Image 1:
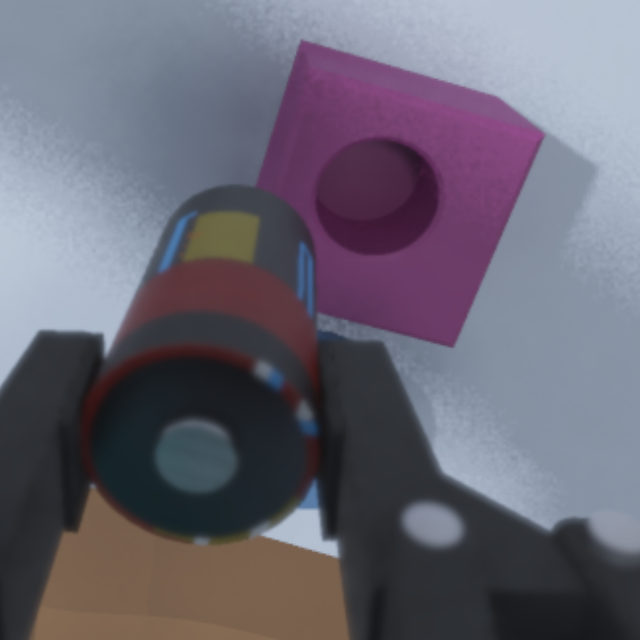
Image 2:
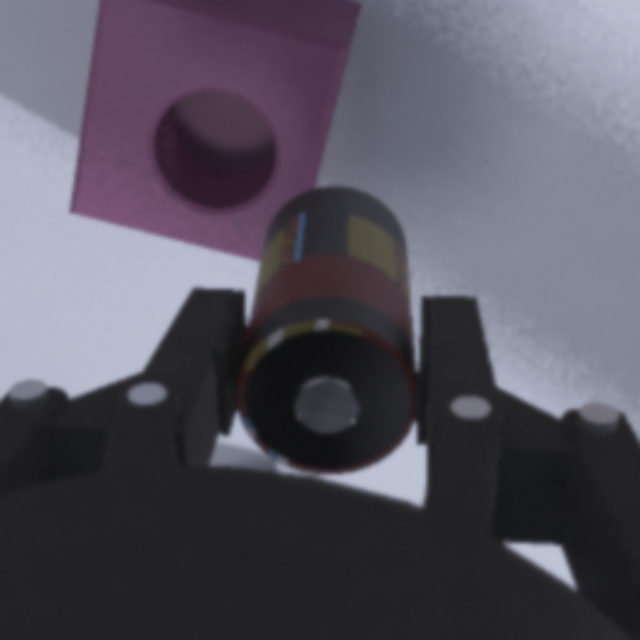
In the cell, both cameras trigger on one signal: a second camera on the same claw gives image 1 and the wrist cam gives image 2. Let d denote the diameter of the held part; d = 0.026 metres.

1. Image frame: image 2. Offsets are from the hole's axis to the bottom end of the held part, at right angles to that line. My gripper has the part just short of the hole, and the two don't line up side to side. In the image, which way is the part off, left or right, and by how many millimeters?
Right, 28.8 mm
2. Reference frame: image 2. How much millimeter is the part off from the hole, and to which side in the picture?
28.8 mm to the right
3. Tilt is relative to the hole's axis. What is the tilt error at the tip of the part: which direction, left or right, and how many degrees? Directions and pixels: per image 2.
Left, 3.4°
